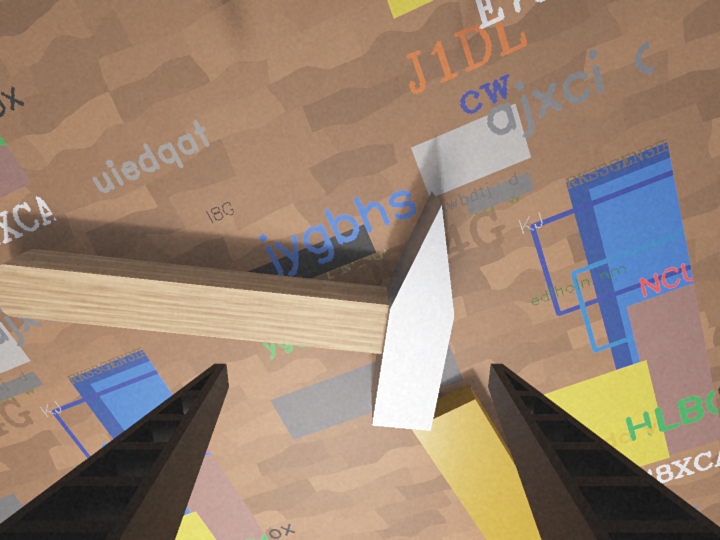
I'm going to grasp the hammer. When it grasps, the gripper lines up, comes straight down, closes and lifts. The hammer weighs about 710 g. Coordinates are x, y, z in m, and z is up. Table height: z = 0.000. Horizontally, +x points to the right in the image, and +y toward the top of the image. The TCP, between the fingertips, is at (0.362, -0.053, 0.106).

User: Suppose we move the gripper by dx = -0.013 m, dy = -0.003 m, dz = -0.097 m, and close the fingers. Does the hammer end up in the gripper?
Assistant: No.

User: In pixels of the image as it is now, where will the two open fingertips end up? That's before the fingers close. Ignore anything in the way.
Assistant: (251, 271) and (412, 271)

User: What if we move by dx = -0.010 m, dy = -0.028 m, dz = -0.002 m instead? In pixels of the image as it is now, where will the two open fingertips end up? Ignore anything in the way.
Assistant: (207, 443) and (449, 443)

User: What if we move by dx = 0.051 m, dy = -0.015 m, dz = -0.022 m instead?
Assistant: (390, 376) and (612, 376)

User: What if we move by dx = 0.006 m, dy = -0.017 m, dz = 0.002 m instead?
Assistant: (251, 426) and (505, 426)

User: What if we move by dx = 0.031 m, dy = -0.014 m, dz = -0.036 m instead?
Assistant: (336, 354) and (543, 354)

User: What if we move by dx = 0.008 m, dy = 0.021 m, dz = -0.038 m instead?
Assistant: (269, 267) and (489, 267)
